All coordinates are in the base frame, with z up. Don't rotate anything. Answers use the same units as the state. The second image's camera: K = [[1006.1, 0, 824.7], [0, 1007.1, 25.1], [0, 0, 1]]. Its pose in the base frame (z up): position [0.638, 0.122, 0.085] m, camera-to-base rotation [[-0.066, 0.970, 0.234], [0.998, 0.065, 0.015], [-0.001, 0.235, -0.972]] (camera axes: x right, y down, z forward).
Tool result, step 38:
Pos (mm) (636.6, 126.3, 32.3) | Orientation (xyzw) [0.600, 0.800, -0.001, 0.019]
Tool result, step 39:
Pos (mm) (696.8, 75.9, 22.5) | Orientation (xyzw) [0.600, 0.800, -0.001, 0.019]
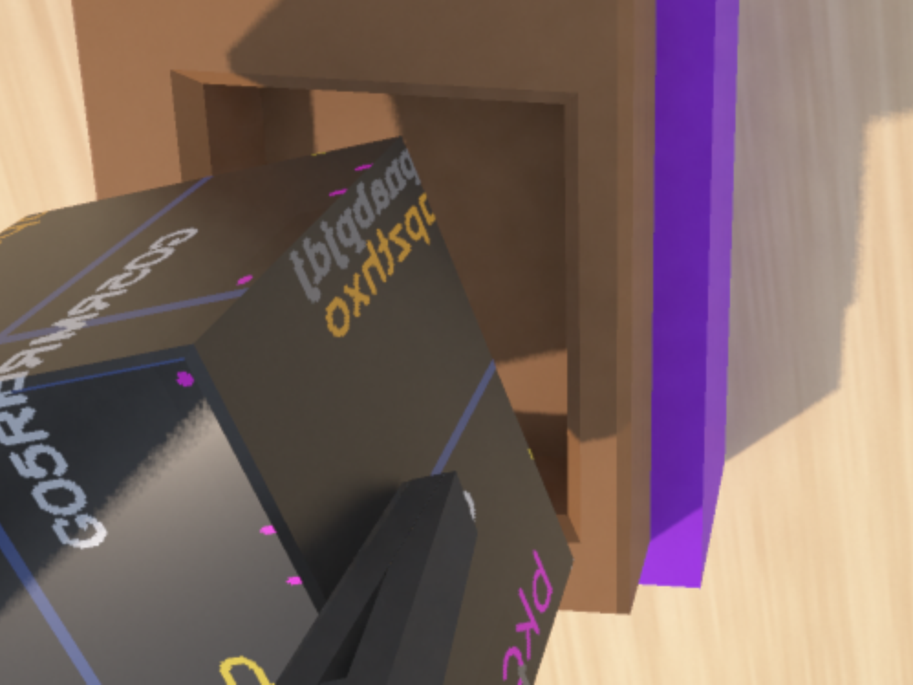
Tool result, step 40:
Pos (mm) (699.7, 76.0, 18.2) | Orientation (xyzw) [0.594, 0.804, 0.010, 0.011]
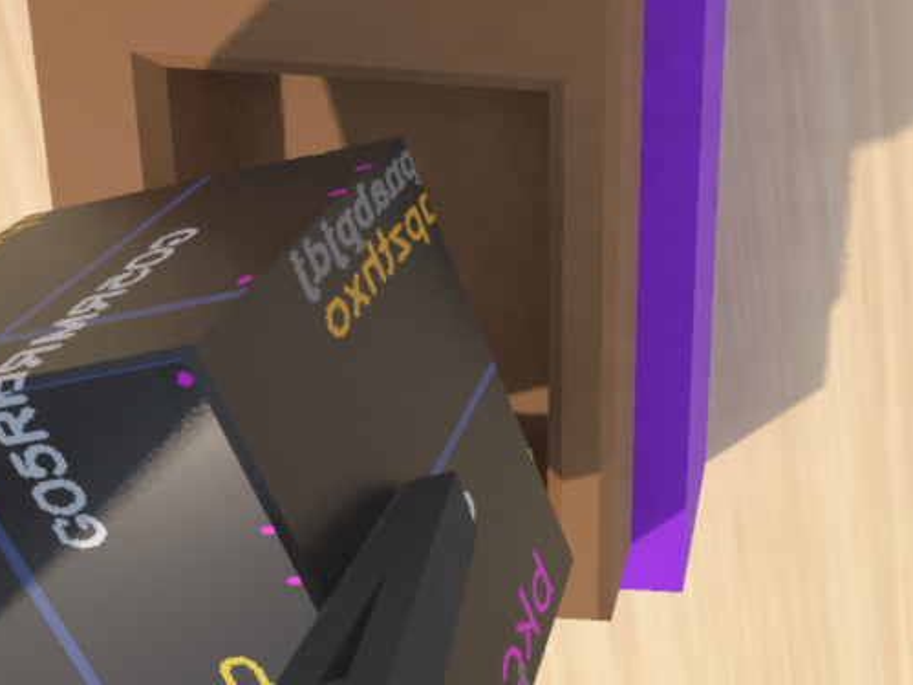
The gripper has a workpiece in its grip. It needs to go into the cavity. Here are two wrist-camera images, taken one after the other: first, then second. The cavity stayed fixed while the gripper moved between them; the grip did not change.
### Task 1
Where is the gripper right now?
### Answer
(699.7, 76.0, 18.2)
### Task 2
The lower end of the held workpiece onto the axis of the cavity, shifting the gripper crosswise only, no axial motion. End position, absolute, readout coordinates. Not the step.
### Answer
(696.5, 75.9, 18.2)
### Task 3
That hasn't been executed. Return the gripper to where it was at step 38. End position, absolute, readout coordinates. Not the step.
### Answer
(636.6, 126.3, 32.3)
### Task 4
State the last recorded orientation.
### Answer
[0.594, 0.804, 0.010, 0.011]
